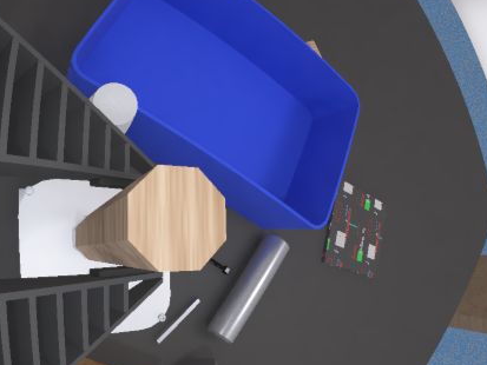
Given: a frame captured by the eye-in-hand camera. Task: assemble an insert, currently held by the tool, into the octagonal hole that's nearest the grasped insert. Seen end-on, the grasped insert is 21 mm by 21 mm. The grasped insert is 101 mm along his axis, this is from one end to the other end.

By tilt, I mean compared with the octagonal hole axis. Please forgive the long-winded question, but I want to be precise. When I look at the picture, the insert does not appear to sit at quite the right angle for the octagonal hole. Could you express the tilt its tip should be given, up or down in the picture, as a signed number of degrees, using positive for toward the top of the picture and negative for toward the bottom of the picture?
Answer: +2.8°
